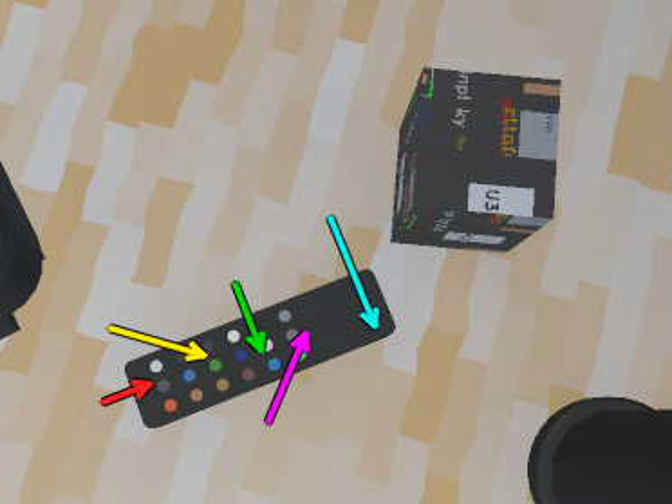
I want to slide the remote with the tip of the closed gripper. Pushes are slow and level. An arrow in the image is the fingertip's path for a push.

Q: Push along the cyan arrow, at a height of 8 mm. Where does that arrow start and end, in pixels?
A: From [330, 218] to [374, 325]

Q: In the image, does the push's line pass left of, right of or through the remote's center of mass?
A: Right of it

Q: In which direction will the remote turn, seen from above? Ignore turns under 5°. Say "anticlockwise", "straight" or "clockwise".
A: clockwise
